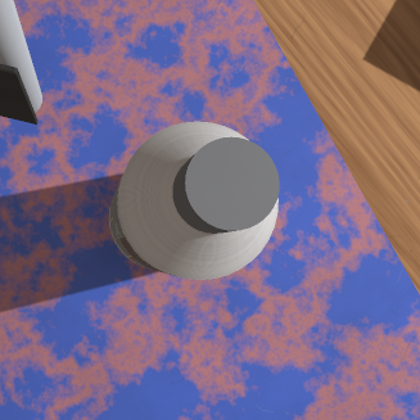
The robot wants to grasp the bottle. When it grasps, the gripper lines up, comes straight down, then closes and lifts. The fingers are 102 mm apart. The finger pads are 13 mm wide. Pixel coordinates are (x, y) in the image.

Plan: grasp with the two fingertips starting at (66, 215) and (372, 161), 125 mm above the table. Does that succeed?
Yes
